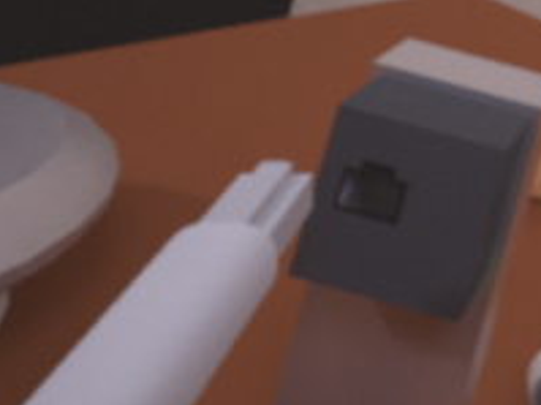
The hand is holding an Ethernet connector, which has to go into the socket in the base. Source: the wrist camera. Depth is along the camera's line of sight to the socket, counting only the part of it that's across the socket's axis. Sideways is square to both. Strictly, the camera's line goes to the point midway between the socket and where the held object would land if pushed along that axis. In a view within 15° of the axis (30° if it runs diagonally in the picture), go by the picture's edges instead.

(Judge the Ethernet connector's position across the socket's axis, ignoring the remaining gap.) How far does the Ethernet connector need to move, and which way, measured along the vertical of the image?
12.8 mm toward the bottom
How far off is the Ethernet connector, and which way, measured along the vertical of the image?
12.8 mm toward the top
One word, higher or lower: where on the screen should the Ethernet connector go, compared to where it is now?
lower
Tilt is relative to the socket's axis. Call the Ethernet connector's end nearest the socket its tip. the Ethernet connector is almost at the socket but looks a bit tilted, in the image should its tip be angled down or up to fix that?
its tip should be angled down.
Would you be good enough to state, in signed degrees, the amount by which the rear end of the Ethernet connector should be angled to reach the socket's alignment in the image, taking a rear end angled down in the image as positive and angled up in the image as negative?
-12°
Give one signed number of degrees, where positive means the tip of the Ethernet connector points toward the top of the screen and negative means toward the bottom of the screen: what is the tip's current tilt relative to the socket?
12
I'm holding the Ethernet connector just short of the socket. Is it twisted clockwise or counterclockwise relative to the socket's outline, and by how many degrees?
Counterclockwise, 10 degrees.
